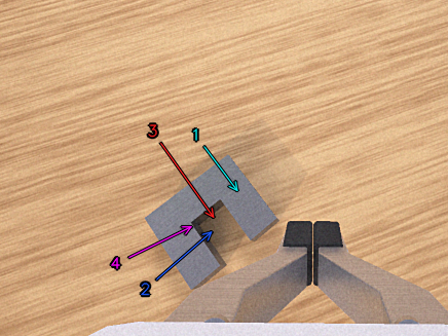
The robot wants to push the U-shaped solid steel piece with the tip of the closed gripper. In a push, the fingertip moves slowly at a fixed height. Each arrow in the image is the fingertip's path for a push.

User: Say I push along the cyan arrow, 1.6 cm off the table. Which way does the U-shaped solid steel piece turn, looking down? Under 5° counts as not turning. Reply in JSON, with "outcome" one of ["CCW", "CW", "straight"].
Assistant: {"outcome": "CW"}
